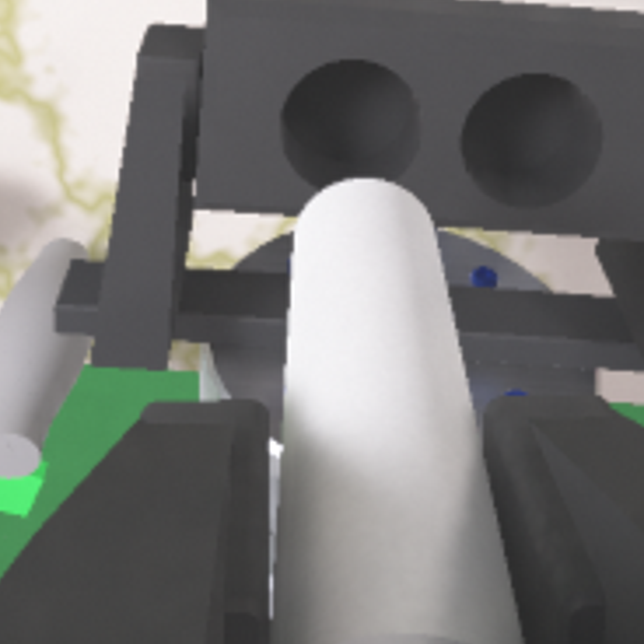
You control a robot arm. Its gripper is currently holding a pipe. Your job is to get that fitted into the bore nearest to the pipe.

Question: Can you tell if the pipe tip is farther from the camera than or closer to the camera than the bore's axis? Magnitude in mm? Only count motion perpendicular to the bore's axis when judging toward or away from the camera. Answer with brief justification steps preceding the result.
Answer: Tip at (364, 242), bore at (351, 128)
Gap along the axis ≈ 28.8 mm
Pushed straight in, it lands at (348, 153)
Its miss has a component of 23.6 px farther from the camera
Scale that way ≈ 6.79 px/mm
Offset = 23.6 / 6.79 = 3.5 mm
Answer: Farther, 3.5 mm
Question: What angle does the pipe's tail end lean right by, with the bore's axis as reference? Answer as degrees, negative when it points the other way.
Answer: -3
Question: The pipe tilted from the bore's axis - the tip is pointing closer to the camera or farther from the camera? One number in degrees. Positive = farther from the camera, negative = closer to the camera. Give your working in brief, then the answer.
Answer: If it were straight, the pipe would be seen about 26° from end-on
It's seen about 30° from end-on
Its tail end leans 30 - 26 = 4° farther from the camera, so its tip points closer to the camera
Answer: -4
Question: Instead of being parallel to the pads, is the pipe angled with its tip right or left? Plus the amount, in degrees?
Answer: Right, 3°
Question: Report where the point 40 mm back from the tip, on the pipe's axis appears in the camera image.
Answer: (386, 528)
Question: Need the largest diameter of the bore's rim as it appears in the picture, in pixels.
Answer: 143 px
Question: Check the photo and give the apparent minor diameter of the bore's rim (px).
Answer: 136 px
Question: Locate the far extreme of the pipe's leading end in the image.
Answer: (376, 302)
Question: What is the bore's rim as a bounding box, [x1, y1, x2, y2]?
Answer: [279, 59, 422, 195]
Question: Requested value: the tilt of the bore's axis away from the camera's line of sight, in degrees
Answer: 19°
